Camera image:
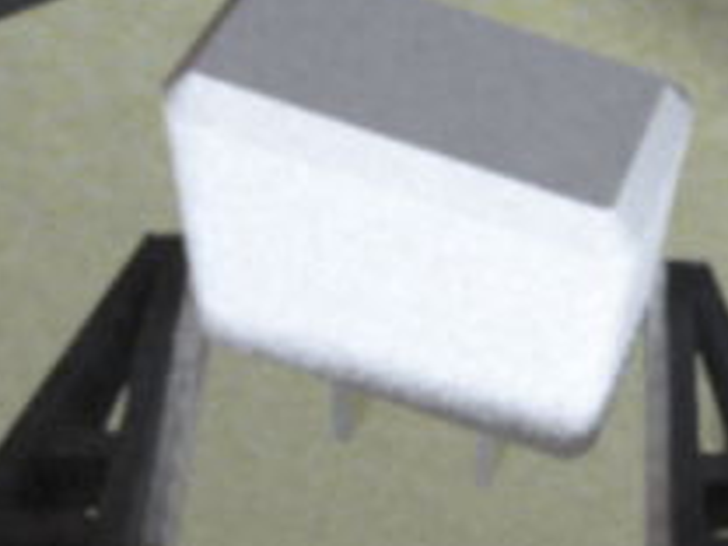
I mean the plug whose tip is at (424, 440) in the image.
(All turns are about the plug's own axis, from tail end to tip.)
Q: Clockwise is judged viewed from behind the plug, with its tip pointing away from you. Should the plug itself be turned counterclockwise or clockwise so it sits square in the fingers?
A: counterclockwise

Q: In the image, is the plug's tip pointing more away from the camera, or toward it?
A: away

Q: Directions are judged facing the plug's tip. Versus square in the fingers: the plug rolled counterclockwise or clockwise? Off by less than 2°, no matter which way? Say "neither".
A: counterclockwise

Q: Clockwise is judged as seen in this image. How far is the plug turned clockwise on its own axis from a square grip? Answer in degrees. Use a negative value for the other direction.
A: 17.4
